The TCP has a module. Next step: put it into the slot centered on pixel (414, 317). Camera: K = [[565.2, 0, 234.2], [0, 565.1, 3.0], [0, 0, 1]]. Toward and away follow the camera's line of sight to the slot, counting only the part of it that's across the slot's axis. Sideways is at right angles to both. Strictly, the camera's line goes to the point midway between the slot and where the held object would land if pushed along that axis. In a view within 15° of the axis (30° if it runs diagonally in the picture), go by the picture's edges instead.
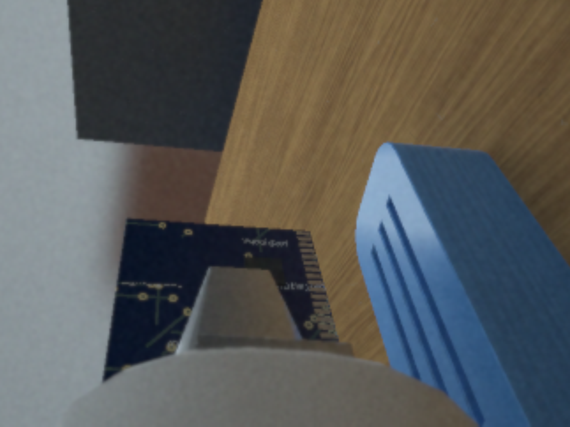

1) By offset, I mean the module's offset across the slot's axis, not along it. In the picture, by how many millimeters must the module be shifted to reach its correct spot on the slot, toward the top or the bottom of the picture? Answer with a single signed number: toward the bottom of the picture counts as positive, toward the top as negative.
-1 mm

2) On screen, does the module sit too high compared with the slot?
No

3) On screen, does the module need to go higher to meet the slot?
Yes

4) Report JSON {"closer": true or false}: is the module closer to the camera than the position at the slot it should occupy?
{"closer": false}

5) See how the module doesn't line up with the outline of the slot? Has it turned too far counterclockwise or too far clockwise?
counterclockwise

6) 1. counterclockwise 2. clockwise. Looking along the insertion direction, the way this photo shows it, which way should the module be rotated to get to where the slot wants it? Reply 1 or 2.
2

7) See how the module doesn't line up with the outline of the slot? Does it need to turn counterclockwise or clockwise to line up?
clockwise
